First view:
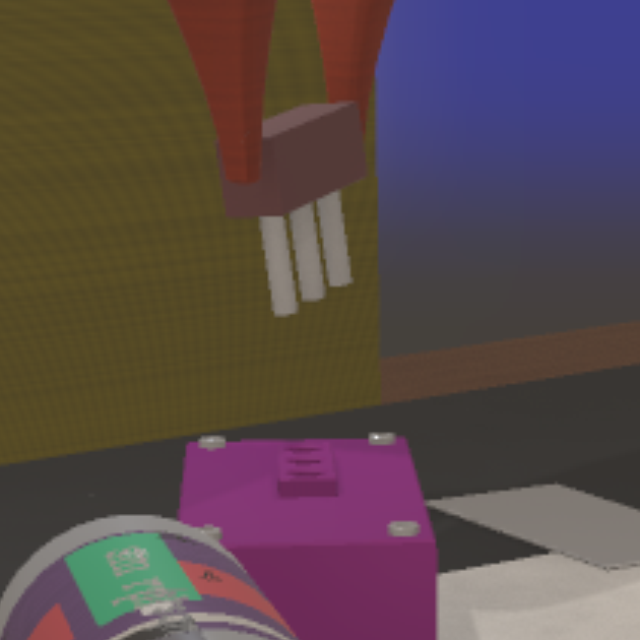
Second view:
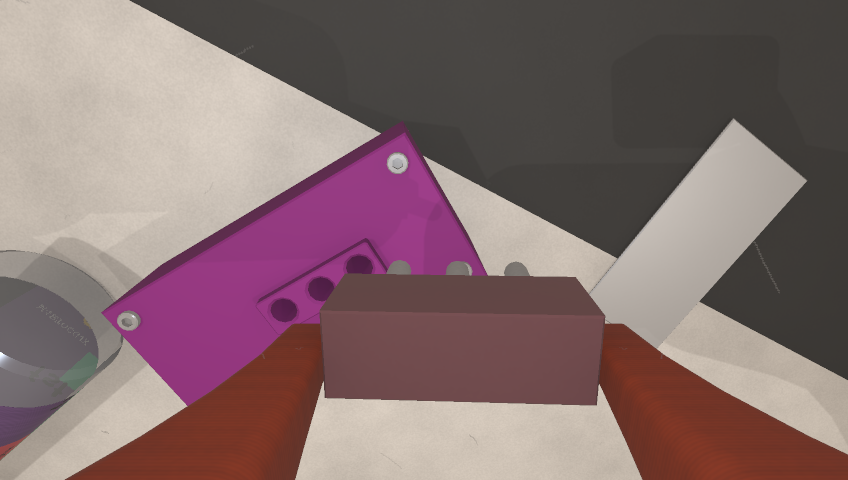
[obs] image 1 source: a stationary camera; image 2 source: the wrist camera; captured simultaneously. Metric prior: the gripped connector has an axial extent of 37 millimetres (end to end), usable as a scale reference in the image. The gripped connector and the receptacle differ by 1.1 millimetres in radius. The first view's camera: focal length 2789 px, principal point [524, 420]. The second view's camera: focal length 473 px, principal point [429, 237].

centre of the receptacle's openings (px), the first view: [305, 459]
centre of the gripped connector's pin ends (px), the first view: [313, 297]
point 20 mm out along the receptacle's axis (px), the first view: [303, 358]
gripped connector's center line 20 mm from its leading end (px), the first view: [299, 202]
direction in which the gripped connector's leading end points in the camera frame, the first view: [0.12, 0.96, 0.26]
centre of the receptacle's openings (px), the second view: [320, 290]
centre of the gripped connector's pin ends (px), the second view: [457, 271]
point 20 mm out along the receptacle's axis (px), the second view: [308, 327]
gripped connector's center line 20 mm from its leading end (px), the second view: [458, 309]
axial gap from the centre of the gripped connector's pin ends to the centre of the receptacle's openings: 26.6 mm
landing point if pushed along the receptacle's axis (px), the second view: [444, 232]
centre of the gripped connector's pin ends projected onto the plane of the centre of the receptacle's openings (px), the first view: [316, 425]
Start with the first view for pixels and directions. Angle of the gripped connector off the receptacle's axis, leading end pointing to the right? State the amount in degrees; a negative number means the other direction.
7
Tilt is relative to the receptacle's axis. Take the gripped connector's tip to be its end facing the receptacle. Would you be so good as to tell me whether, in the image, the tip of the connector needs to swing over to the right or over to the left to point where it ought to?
It needs to swing 7° over to the left.
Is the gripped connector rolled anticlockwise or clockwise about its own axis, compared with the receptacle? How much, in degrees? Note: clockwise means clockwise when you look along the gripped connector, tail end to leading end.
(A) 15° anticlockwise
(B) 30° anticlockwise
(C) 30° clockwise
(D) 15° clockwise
C
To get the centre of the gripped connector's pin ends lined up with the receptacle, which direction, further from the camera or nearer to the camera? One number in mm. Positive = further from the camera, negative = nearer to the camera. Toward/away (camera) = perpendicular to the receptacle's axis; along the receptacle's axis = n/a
-36.4
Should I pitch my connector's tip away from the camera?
No.
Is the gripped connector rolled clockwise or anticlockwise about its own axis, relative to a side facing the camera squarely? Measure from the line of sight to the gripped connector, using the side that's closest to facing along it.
clockwise
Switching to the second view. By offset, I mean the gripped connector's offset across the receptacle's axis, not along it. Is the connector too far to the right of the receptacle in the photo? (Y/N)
Y
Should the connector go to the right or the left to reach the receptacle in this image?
The left
